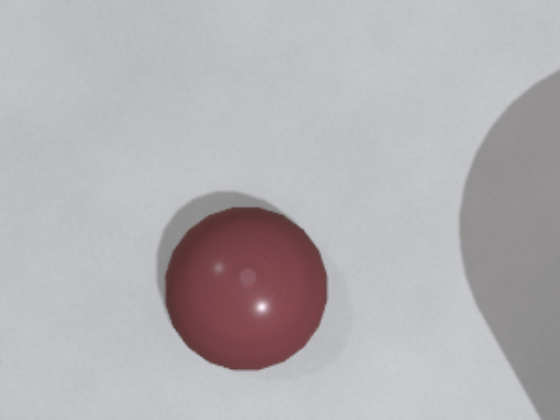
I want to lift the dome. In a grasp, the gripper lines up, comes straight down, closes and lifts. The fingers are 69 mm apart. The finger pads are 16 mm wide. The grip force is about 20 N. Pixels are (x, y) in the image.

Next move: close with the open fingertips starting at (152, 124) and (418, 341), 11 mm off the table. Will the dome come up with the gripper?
No
